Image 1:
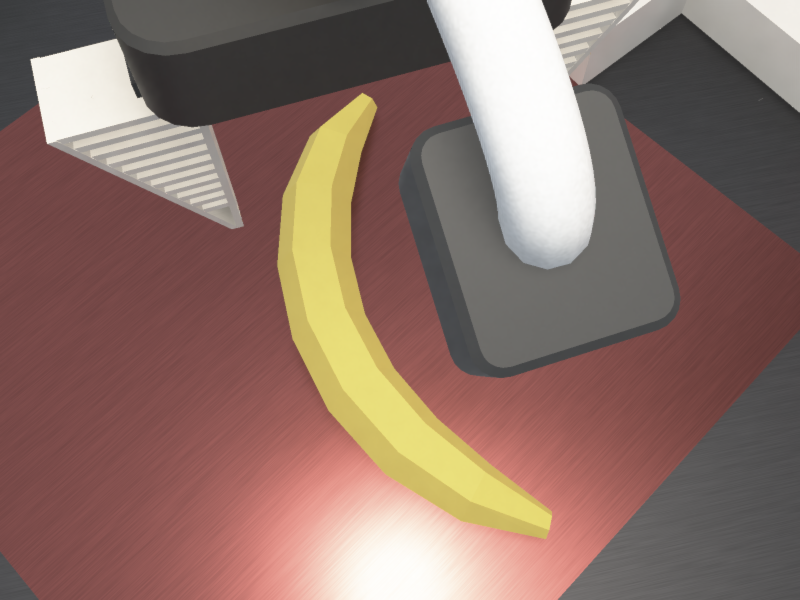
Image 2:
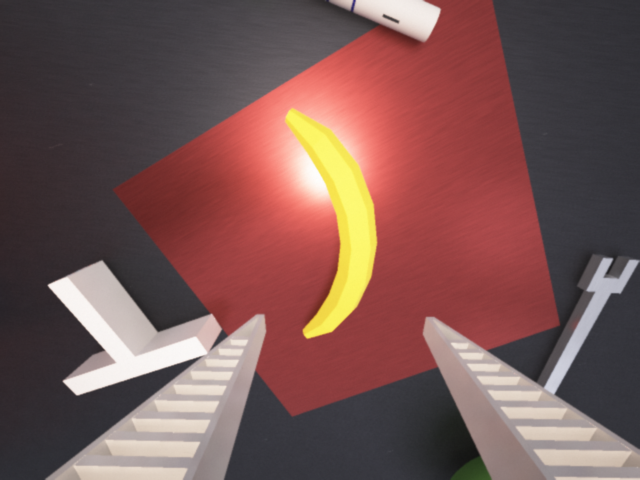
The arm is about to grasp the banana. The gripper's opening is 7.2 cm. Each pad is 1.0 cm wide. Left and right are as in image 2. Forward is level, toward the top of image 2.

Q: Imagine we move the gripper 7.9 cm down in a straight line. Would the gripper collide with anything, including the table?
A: No
